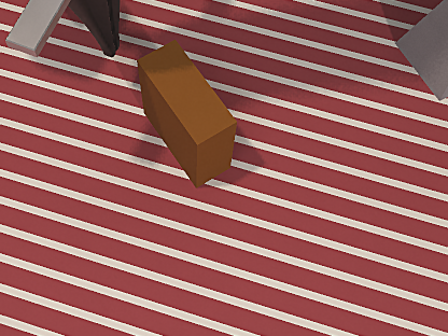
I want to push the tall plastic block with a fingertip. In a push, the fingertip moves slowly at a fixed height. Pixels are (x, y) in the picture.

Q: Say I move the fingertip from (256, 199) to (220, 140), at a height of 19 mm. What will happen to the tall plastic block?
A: It slides, and turns counterclockwise by about 15° (seen from above).
